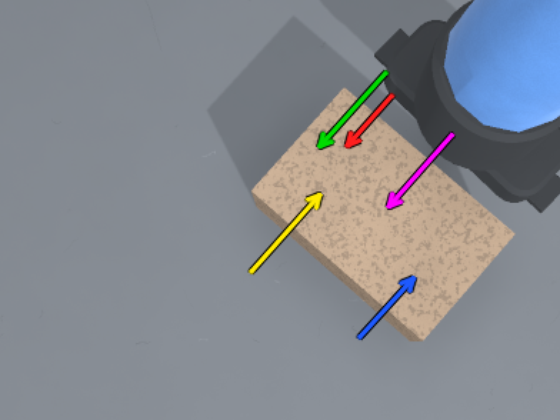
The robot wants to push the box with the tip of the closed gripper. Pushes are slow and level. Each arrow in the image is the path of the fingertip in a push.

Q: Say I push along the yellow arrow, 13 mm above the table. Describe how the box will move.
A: It slides, and turns clockwise by about 20° (seen from above).
